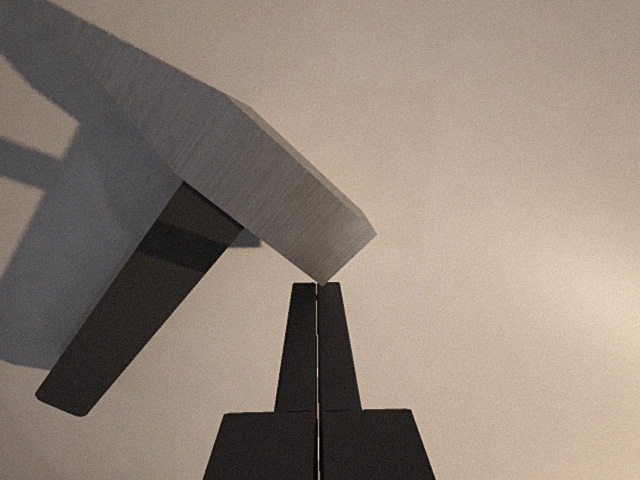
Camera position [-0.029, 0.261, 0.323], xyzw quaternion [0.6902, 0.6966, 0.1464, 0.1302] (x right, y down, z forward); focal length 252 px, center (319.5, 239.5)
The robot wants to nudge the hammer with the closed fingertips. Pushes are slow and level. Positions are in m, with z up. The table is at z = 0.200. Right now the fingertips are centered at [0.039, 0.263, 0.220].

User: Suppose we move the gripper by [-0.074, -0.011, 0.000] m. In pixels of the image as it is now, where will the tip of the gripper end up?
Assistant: [287, 117]

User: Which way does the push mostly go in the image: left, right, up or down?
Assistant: up

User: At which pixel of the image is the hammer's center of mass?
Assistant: [246, 185]

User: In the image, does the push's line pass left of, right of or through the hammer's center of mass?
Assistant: Right of it

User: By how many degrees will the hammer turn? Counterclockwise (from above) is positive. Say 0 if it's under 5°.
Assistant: 45

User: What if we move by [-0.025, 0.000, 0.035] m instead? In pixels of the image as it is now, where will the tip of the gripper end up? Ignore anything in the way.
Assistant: [318, 282]

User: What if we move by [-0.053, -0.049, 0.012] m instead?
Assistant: [178, 179]

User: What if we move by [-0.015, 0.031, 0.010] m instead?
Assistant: [389, 272]

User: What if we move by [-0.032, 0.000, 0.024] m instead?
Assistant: [317, 247]
